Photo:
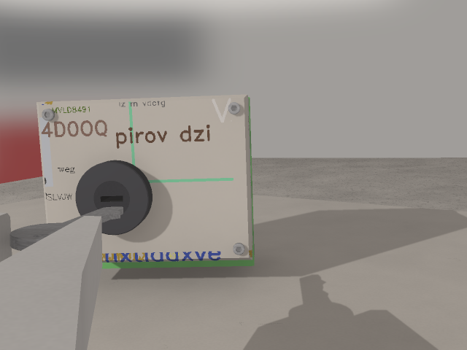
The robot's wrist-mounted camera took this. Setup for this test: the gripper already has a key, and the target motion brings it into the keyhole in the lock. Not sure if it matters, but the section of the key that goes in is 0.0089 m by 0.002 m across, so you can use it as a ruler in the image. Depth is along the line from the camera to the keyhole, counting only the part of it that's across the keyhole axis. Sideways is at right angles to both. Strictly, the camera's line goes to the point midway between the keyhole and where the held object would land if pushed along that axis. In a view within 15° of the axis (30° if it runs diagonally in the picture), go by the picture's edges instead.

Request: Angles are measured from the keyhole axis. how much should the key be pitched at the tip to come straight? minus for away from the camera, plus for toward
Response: -4°
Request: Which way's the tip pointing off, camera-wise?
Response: Toward the camera.
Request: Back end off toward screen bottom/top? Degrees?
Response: Toward screen top, 5°
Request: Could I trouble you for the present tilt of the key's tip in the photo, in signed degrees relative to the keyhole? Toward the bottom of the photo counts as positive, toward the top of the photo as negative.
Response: +5°
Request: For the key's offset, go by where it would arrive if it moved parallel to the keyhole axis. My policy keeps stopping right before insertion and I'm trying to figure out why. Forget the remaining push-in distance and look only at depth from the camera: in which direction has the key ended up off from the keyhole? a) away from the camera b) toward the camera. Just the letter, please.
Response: b
